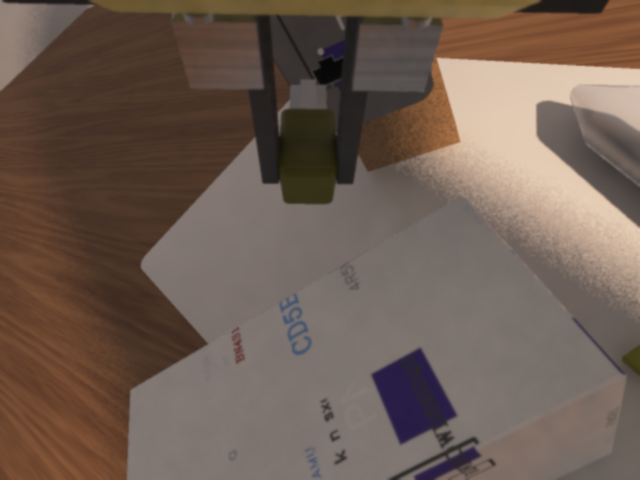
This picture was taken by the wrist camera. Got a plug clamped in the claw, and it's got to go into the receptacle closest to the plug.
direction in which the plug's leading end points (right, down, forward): [-0.01, -0.86, 0.50]
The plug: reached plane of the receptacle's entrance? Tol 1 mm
no
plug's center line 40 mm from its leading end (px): (308, 189)
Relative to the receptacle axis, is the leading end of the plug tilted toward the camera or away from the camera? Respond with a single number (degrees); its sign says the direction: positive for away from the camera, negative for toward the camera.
-6.8
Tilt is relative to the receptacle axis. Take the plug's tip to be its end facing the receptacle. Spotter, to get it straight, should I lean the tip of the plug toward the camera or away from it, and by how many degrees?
Away from the camera, 6.8°
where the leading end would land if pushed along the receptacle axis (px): (310, 74)
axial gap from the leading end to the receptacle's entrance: 10.9 mm
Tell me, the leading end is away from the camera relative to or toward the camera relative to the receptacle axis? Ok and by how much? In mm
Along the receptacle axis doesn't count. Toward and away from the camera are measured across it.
away, 1.4 mm
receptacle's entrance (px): (331, 72)
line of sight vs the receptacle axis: 30.9°
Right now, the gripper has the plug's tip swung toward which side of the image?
Left
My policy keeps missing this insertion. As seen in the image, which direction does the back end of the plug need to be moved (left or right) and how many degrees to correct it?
Left, 3.8 degrees
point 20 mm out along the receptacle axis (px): (329, 107)
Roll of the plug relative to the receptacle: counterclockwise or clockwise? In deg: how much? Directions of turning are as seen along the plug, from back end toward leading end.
clockwise, 28.2°
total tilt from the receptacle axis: 7.7°
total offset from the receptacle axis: 7.5 mm
